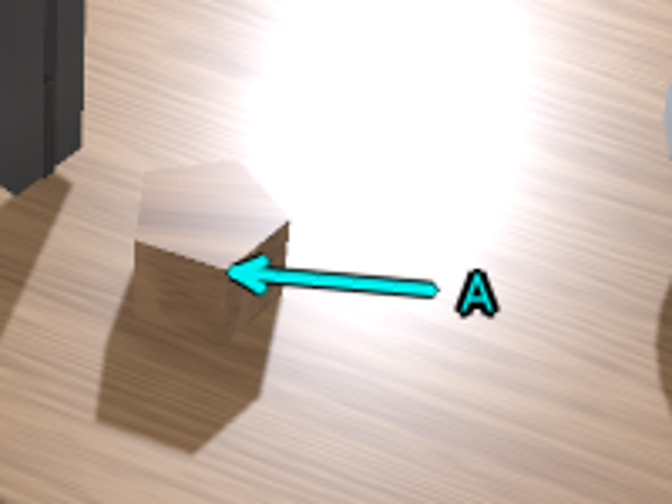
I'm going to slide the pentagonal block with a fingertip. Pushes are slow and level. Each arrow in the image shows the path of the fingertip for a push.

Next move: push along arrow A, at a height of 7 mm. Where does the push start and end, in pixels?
From (431, 290) to (235, 272)

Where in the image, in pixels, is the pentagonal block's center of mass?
(204, 250)

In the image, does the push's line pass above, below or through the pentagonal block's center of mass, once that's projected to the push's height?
Through it

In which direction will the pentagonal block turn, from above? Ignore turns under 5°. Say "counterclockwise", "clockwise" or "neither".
neither
